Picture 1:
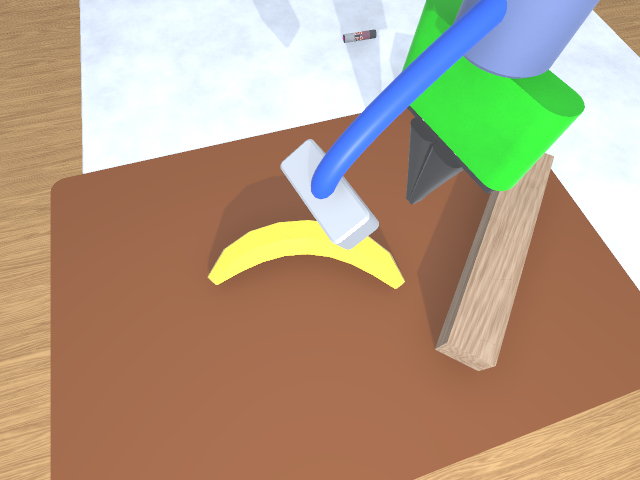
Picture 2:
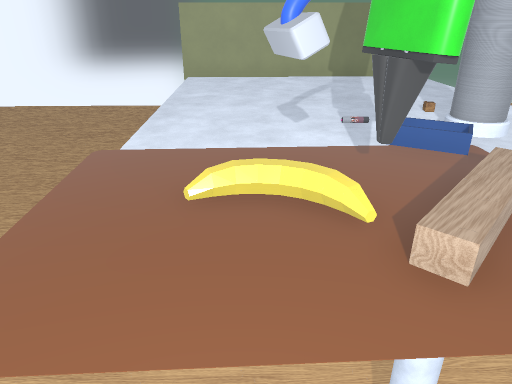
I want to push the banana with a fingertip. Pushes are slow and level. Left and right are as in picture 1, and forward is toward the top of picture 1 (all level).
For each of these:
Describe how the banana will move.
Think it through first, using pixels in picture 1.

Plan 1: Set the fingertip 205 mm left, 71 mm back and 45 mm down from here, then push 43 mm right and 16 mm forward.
Center of mass: (307, 246)
Path: (177, 291) to (228, 275)
The line of the push goes through the center of mass.
That leaves almost no lever to turn it.
Answer: It slides along with almost no turn.
